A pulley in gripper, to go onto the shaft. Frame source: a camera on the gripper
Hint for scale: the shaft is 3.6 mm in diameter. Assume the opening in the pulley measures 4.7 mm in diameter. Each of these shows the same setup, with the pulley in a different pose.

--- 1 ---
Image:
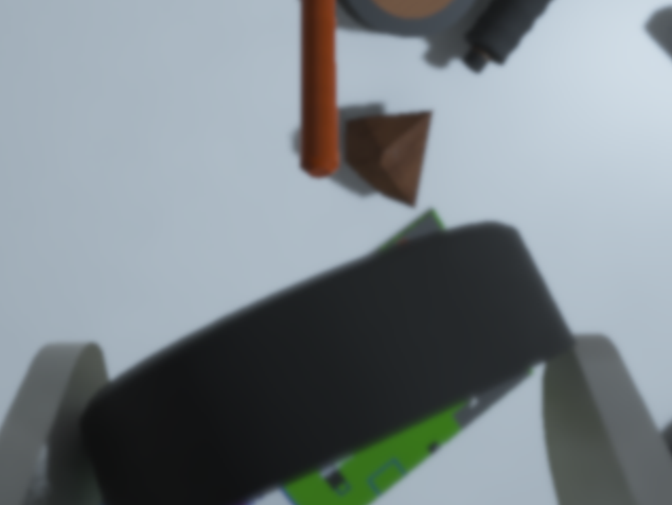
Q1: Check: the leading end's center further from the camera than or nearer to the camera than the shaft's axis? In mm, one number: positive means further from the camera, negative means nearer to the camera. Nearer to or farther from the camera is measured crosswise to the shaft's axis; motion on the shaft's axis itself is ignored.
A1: -2
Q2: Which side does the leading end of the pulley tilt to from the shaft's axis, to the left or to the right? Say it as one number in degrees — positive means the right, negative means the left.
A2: -23
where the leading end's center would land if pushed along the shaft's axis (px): (305, 164)

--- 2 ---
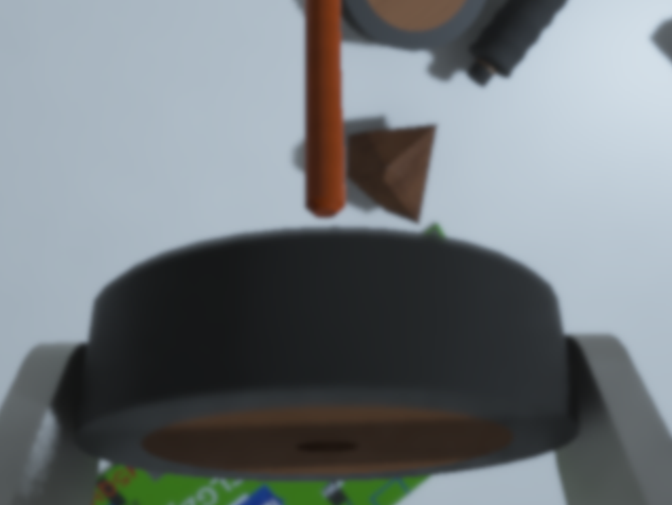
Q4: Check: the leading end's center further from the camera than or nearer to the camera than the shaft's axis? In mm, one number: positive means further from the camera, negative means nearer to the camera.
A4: 0
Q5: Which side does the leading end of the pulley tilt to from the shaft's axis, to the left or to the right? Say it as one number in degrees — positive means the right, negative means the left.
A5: 0
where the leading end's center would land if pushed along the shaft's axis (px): (324, 214)

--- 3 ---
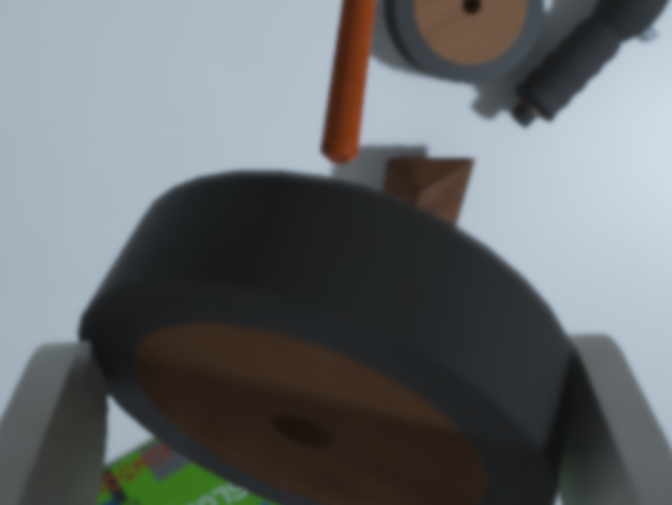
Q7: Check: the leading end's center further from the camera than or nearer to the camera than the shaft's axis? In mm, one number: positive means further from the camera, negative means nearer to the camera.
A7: 1
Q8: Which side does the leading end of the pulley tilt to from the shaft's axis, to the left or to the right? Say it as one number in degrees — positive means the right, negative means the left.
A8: 12
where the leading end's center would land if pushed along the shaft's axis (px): (361, 165)

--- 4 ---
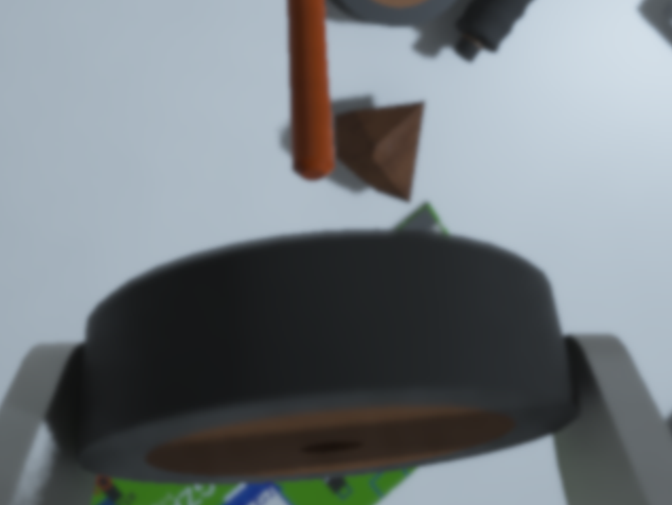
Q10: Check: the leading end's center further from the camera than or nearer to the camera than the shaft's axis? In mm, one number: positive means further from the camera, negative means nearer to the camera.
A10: 4
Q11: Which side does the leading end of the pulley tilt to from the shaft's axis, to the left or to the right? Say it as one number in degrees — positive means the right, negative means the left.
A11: -2
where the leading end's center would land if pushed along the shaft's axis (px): (315, 196)

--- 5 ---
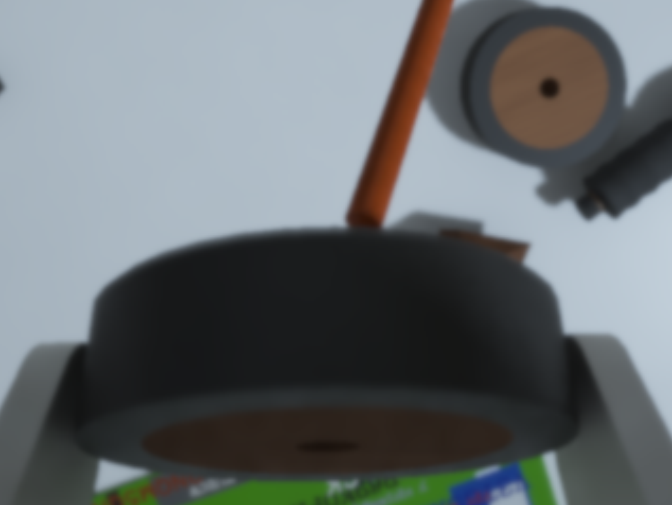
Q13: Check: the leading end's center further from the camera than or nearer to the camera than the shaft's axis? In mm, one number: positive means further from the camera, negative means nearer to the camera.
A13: -2
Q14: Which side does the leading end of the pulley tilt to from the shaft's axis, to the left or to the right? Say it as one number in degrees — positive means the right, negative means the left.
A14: -19
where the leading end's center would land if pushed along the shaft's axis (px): (360, 214)

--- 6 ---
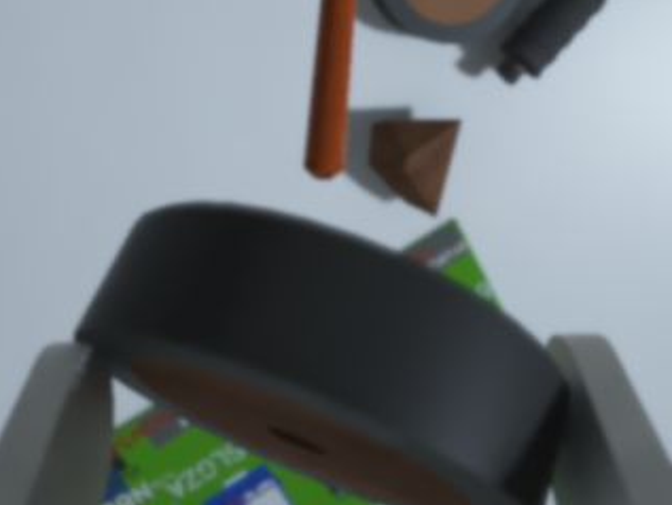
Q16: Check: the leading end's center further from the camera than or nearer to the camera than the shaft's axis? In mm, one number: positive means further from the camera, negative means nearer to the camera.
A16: 1
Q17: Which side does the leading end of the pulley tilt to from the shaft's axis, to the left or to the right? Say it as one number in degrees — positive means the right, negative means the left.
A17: 17
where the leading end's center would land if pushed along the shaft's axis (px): (352, 181)

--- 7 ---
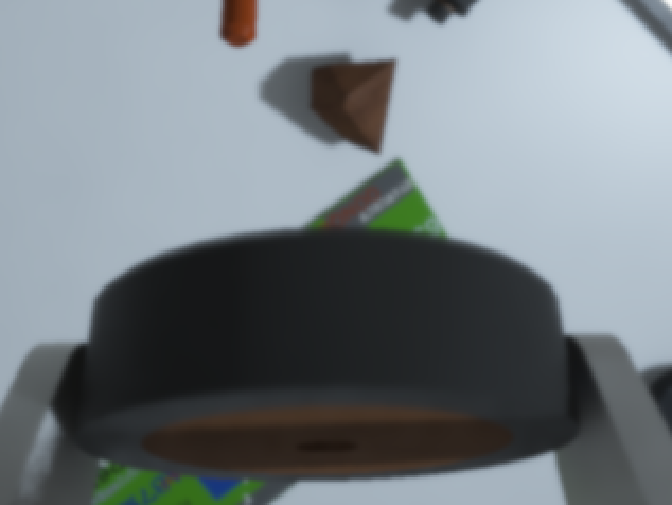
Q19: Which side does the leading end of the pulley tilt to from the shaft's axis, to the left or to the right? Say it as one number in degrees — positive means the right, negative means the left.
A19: 0
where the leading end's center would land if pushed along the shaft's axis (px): (322, 42)

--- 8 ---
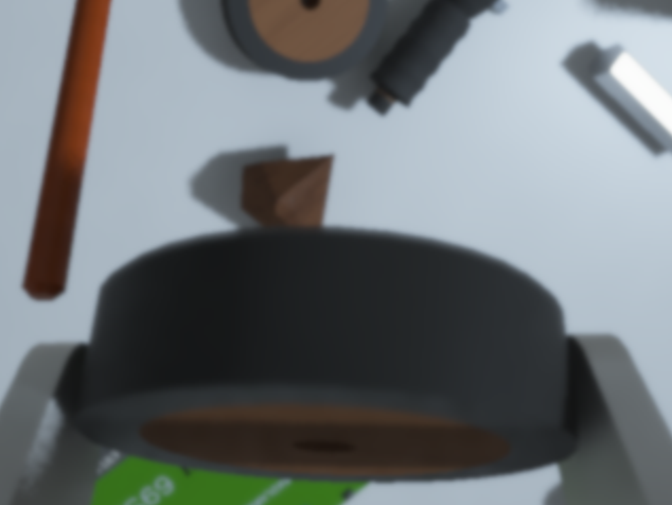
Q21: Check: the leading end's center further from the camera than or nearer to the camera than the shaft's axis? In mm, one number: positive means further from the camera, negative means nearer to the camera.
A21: -6
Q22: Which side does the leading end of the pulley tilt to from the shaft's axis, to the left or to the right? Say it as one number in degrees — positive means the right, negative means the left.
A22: 3
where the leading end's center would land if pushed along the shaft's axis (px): (329, 284)
